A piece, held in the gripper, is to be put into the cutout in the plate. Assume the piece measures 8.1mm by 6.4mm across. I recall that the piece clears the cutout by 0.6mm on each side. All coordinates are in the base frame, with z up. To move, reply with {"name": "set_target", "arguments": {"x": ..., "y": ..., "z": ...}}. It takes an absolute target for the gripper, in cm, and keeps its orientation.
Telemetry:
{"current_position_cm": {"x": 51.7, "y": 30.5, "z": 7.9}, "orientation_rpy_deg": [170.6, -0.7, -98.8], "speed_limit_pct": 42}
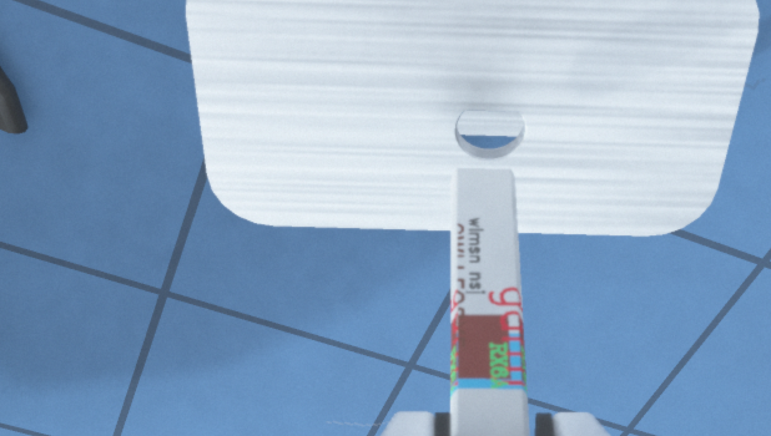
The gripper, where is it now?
{"x": 51.7, "y": 30.5, "z": 7.9}
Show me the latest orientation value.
[170.6, -0.7, -98.8]
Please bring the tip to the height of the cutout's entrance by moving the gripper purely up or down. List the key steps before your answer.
Now at {"x": 51.7, "y": 30.5, "z": 7.9}
Move by {"x": 0.0, "y": 0.0, "z": -1.0}
x: 51.7 + 0.0 = 51.7
y: 30.5 + 0.0 = 30.5
z: 7.9 - 1.0 = 6.9
Final answer: {"name": "set_target", "arguments": {"x": 51.7, "y": 30.5, "z": 6.9}}
